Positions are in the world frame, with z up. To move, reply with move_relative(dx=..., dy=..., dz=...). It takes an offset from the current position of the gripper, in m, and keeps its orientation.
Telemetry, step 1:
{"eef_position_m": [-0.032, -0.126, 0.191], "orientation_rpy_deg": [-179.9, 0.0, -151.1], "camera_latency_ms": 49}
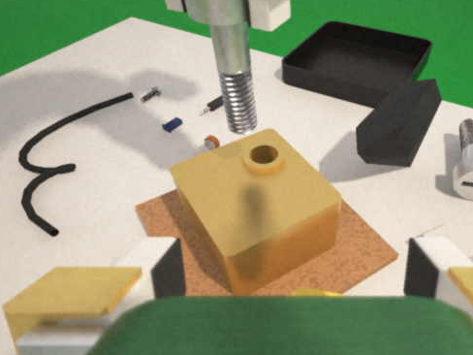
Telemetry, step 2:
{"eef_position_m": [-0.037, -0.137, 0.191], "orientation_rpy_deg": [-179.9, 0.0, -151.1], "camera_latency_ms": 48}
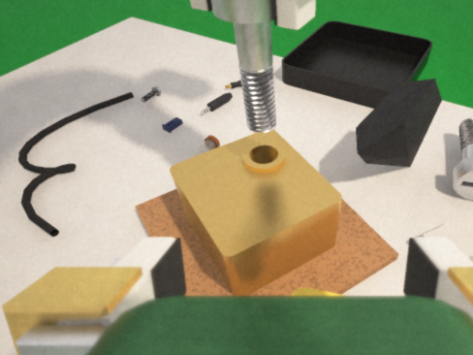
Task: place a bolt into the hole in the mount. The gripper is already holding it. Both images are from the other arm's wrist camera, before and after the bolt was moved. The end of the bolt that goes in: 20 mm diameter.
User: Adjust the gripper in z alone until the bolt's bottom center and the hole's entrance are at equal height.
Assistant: move_relative(dx=0.000, dy=0.000, dz=-0.026)
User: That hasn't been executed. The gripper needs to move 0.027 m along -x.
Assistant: move_relative(dx=-0.027, dy=0.000, dz=0.000)
